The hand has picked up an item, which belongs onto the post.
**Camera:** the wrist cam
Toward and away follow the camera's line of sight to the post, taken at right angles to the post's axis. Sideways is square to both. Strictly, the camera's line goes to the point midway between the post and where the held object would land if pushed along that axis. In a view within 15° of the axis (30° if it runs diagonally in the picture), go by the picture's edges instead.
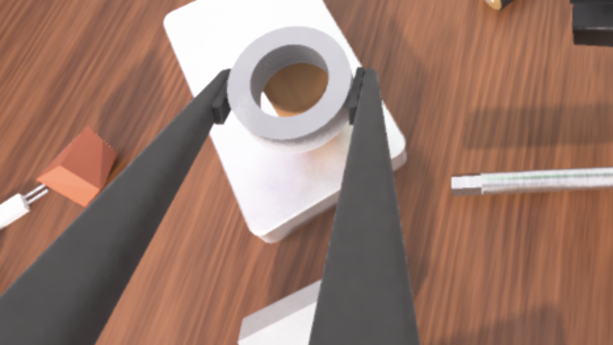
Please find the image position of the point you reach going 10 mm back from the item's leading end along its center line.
(291, 82)
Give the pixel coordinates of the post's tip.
(294, 74)
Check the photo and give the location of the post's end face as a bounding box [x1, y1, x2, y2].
[259, 43, 329, 107]
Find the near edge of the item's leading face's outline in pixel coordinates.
(322, 145)
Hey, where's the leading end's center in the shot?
(298, 96)
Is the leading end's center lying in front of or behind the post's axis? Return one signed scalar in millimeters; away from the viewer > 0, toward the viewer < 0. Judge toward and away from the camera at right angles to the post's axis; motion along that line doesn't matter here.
-8
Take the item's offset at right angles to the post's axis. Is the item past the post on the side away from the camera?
No
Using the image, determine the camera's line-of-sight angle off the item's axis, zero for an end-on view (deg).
25 degrees
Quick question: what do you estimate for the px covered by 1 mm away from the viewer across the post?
3.0
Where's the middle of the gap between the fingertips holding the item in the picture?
(300, 76)
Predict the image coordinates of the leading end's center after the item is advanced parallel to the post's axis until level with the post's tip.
(299, 98)
